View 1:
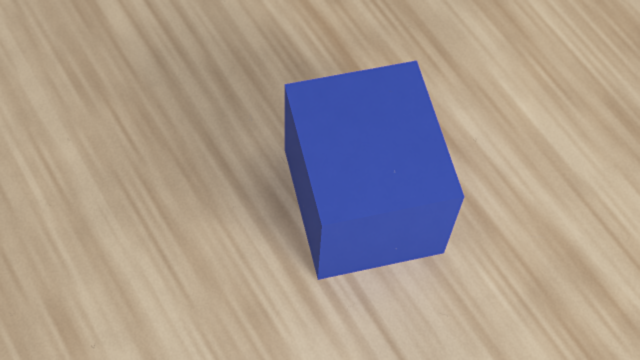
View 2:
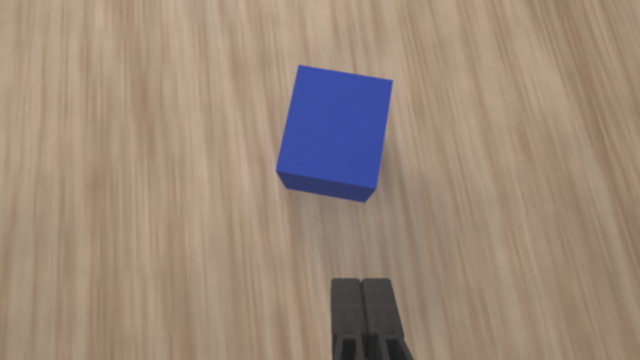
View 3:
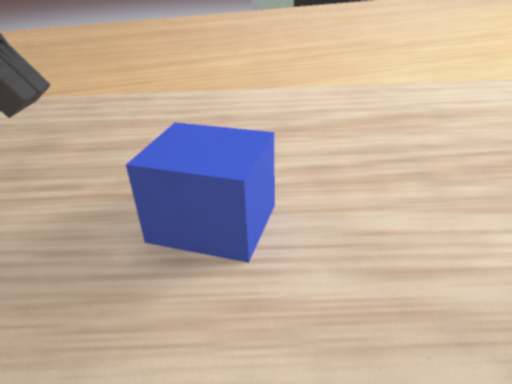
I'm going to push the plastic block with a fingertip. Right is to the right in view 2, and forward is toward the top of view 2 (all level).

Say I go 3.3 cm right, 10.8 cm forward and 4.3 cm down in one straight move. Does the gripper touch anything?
Yes
